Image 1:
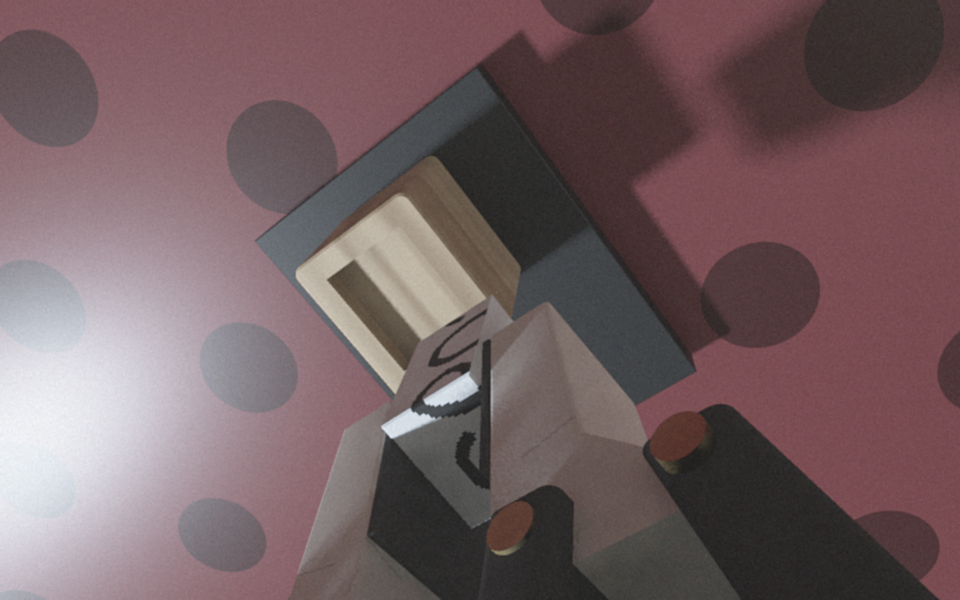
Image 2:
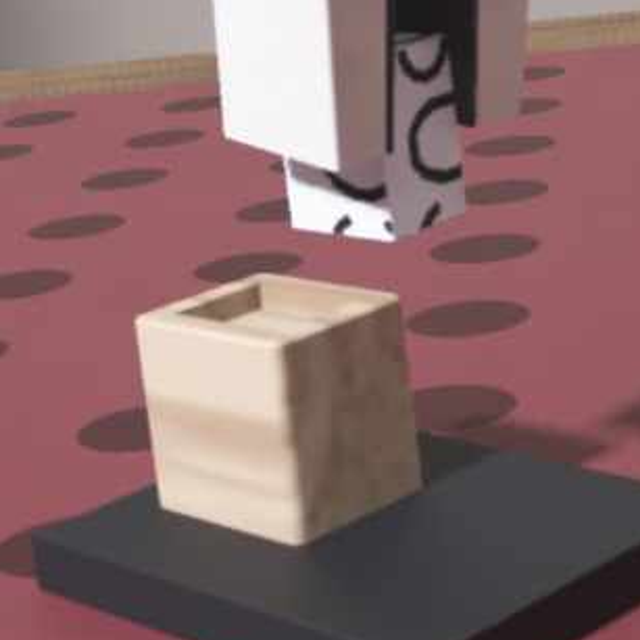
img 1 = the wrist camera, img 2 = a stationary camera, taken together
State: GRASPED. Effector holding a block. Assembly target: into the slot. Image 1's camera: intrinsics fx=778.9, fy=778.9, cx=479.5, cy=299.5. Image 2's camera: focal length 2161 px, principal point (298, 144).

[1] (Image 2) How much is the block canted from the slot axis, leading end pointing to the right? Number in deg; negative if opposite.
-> 1
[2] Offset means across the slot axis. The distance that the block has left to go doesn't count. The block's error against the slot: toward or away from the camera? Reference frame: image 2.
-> Toward
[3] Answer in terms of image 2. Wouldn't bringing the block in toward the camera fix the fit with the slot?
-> No
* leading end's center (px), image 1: (492, 364)
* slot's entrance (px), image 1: (401, 301)
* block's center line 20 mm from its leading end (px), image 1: (473, 442)
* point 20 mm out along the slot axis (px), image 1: (370, 360)
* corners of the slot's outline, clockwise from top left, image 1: (326, 279), (399, 225), (477, 323), (404, 371)
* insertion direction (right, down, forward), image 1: [0.11, -0.38, 0.92]
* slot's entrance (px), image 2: (266, 306)
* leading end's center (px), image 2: (379, 221)
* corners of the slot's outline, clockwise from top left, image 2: (173, 313), (259, 282), (361, 299), (274, 332)
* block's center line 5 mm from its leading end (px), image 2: (374, 183)
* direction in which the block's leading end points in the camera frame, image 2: [0.13, 0.97, 0.21]
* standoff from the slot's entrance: 10.1 mm
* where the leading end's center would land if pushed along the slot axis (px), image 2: (388, 299)
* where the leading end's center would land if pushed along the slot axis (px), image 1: (498, 334)
